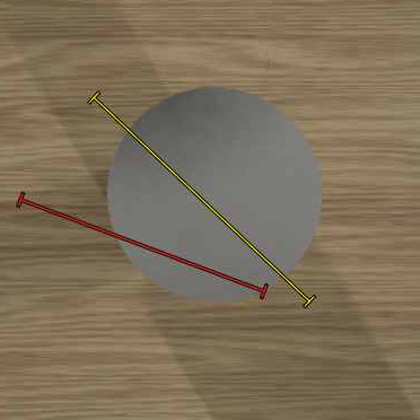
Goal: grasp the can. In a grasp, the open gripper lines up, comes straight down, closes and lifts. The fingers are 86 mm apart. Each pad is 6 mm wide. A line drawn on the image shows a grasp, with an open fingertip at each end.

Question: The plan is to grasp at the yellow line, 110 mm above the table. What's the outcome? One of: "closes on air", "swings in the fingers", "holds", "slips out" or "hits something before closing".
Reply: holds
